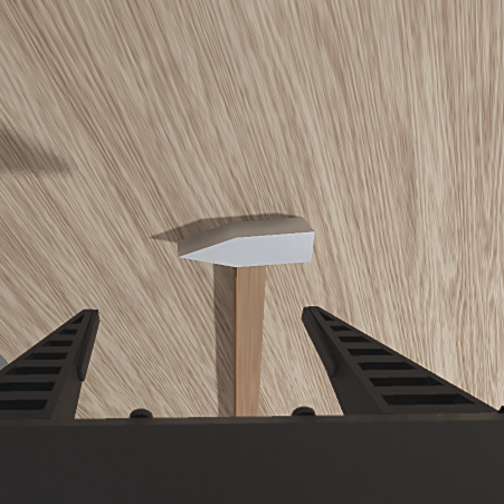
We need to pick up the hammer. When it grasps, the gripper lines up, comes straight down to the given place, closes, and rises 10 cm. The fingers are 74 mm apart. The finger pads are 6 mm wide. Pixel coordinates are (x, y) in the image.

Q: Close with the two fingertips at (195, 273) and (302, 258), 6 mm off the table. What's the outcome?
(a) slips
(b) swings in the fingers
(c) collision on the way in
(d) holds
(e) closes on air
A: d
